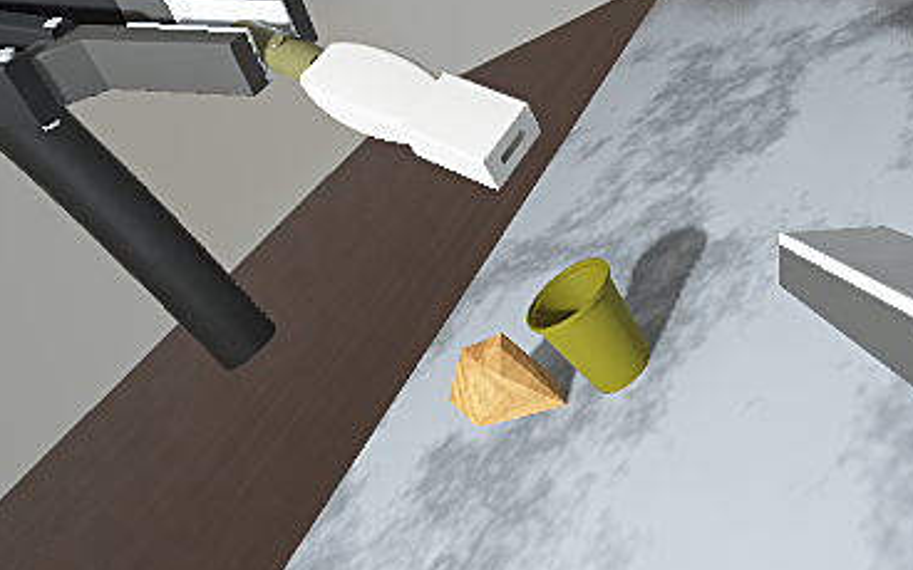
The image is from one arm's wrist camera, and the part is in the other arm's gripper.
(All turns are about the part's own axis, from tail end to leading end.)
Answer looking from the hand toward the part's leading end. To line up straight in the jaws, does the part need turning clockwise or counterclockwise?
Counterclockwise

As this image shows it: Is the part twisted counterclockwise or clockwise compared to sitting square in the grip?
Counterclockwise

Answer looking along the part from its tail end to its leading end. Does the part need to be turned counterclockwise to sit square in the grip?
Yes
